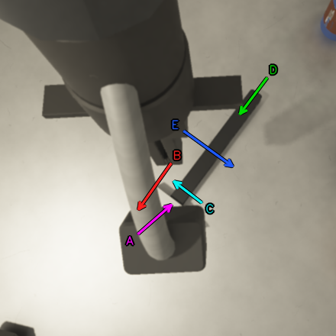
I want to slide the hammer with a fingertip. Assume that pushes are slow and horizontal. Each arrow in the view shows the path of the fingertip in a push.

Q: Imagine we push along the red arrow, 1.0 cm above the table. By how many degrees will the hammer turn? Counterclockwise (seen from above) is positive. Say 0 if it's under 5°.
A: 49
